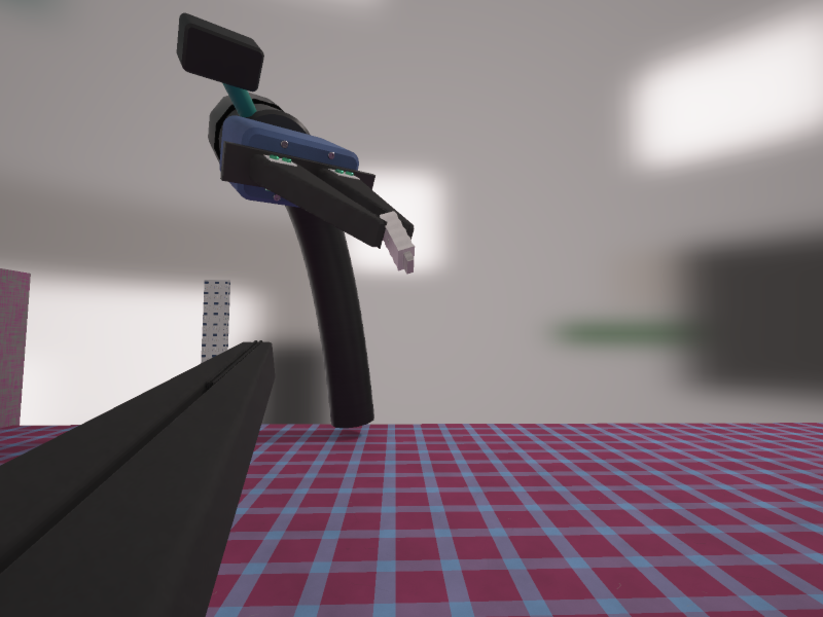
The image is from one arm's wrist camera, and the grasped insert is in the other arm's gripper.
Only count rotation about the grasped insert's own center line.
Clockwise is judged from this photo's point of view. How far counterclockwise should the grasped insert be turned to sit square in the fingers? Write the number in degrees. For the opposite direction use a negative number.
-28
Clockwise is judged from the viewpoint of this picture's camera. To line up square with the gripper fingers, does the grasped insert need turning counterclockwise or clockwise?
Clockwise
